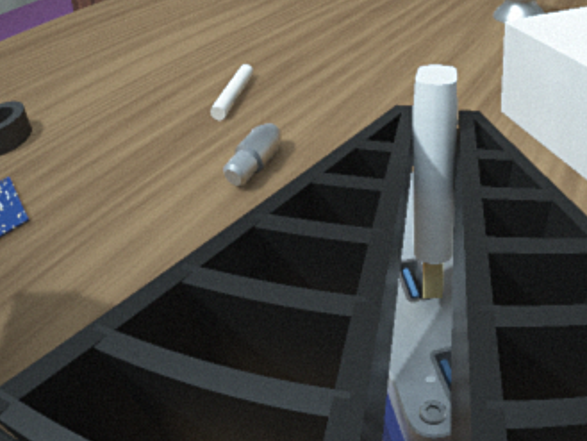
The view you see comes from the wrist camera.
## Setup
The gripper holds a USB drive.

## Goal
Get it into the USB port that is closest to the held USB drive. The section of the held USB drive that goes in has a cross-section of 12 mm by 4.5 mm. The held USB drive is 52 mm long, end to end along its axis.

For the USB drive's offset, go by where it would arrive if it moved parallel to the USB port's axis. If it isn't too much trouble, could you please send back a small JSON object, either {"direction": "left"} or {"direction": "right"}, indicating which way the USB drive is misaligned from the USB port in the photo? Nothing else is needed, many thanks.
{"direction": "right"}
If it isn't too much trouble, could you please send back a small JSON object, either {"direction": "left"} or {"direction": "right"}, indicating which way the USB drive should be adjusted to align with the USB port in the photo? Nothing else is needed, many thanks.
{"direction": "left"}
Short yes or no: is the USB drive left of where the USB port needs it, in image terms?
No
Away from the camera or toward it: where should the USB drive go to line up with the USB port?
Away from it
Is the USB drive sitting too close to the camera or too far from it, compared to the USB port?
Too close
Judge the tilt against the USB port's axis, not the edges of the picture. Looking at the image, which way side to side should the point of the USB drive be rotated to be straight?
Left
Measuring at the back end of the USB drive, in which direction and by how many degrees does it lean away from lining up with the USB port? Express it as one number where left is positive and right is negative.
+2.4°
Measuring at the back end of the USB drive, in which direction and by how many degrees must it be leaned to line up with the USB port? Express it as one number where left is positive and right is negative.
-2.4°
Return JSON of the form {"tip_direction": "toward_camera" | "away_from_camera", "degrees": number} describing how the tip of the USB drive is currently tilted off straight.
{"tip_direction": "toward_camera", "degrees": 10.5}
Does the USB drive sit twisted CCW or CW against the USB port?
It sits twisted 20.4° CW.
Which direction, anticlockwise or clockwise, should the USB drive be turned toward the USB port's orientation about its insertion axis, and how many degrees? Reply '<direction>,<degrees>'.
anticlockwise,20.4
